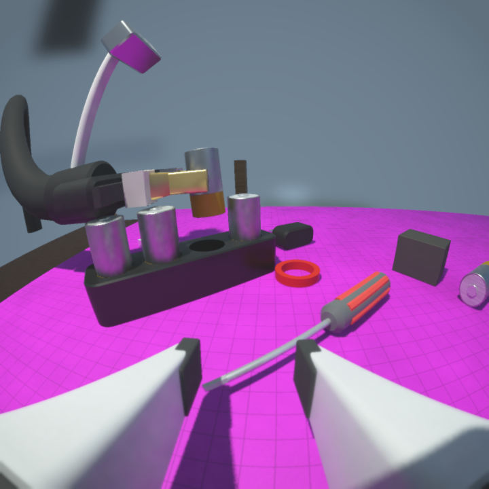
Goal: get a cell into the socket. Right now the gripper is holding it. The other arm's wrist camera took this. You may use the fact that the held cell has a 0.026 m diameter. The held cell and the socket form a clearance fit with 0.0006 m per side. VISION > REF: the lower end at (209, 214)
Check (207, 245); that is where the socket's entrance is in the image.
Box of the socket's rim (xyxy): [189, 239, 225, 251]
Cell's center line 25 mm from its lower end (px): (204, 182)
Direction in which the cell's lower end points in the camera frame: [0.10, 0.95, 0.29]
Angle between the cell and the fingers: 86 deg
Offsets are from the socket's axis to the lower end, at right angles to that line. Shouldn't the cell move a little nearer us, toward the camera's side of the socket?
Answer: Yes
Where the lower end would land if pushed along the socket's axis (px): (211, 239)
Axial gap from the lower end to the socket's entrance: 20.4 mm
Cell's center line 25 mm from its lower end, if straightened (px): (206, 182)
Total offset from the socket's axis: 13.7 mm
